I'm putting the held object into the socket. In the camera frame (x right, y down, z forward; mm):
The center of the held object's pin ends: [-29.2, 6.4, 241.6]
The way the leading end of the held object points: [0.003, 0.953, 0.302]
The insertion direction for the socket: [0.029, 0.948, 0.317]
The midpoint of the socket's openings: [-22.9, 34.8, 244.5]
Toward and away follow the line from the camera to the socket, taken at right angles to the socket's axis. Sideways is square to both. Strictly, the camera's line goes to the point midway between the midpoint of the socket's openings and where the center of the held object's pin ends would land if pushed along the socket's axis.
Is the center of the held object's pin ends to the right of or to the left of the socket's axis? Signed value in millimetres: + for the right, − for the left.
-4.6
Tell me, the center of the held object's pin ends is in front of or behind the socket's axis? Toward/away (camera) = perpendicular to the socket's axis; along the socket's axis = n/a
Behind
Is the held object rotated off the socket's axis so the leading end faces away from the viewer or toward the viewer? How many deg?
Toward, 0.7°
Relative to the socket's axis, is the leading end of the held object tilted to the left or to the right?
Left
